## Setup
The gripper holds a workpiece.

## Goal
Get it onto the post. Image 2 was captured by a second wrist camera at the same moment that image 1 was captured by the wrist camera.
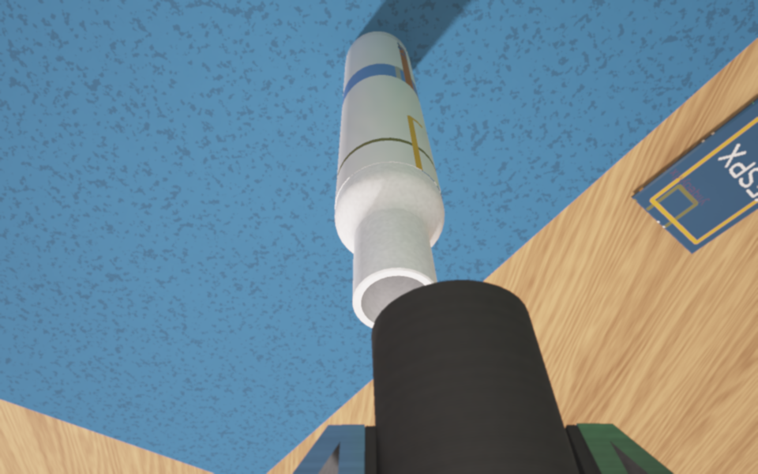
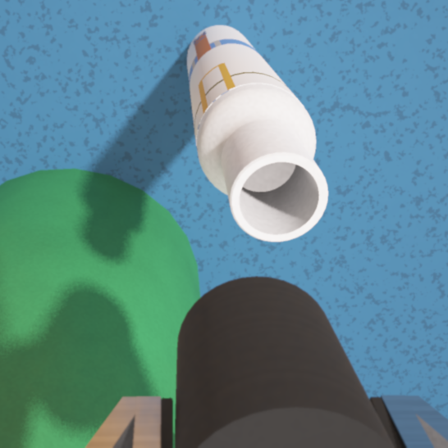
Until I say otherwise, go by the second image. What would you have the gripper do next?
Swing the workpiece's rear end 8° away from the viewer, pivoting on its leading end. Shift the workpiece 8 mm to the right and 9 mm toward the viewer. Then slide it straight on.
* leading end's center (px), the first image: [449, 330]
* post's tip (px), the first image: [396, 303]
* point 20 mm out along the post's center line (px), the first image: [405, 416]
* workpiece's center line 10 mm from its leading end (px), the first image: [463, 412]
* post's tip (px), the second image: [279, 199]
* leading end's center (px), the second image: [254, 346]
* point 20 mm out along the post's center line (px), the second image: [312, 278]
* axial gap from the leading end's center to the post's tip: 17 mm
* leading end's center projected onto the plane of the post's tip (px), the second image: [238, 270]
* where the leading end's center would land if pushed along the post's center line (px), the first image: [433, 242]
